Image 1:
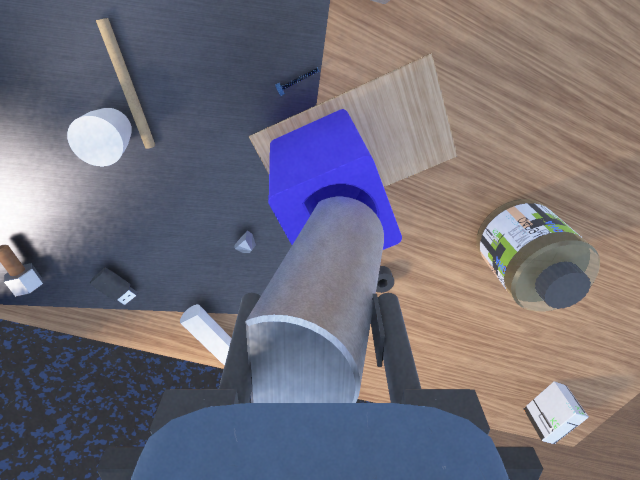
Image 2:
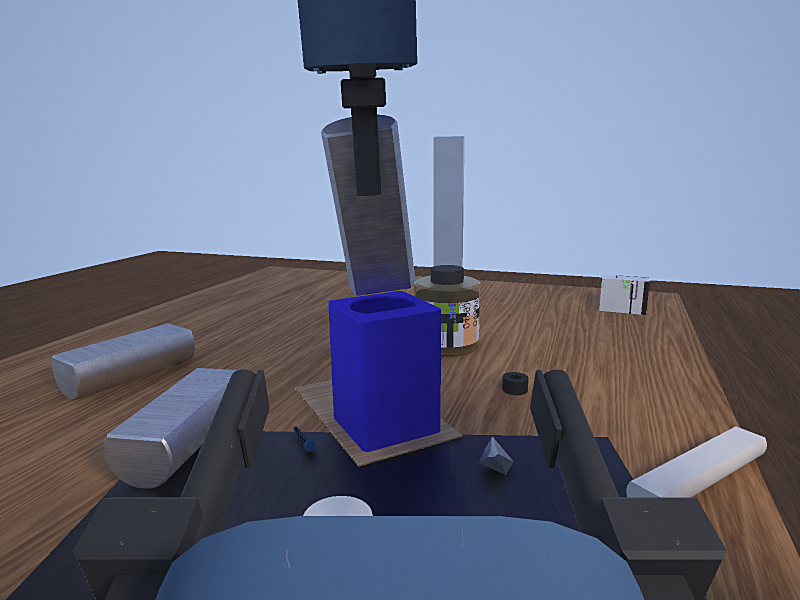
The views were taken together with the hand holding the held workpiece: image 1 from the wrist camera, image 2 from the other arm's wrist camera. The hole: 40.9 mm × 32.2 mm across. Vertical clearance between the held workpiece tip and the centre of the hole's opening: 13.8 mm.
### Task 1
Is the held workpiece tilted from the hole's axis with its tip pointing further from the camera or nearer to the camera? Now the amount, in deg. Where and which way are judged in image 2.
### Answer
17° further
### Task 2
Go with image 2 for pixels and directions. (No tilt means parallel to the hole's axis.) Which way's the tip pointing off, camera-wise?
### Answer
Away from the camera.
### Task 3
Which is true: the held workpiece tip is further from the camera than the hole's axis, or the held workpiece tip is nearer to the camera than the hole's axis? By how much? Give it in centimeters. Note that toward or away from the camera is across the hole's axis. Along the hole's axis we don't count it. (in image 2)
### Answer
0.0 cm
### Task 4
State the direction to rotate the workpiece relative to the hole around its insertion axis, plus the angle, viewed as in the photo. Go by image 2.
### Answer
counterclockwise, 24°
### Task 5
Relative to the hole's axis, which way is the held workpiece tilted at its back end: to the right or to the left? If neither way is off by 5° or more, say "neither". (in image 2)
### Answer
left
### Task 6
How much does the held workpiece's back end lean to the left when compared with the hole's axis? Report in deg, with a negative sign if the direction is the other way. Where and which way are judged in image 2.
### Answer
6
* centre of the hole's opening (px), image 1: (338, 221)
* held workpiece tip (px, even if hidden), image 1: (342, 235)
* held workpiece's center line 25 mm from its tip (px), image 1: (332, 259)
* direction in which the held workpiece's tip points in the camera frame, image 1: [0.20, -0.41, 0.89]
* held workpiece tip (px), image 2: (382, 283)
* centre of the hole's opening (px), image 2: (383, 304)
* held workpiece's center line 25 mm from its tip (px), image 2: (377, 247)
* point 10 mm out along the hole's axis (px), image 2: (382, 289)
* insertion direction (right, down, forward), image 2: [0.01, 0.97, 0.26]
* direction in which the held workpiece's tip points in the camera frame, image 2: [0.11, 0.84, 0.54]
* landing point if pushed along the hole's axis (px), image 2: (383, 304)
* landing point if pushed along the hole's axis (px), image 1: (338, 221)
